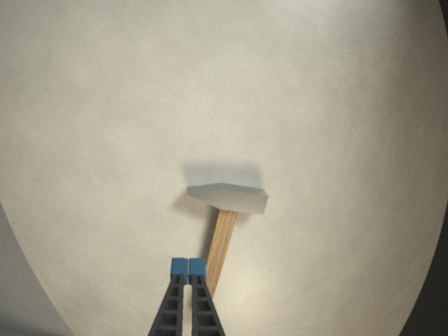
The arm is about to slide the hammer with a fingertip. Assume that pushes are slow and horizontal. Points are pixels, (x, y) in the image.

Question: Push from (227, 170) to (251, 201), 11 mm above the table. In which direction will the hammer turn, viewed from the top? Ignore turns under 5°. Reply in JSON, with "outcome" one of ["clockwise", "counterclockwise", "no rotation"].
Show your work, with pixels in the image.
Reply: In the image, it goes mostly down.
The center of mass is at (230, 208).
The push's line passes right of the center of mass.
Pushing down, right of the center of mass, turns it clockwise.
Answer: {"outcome": "clockwise"}
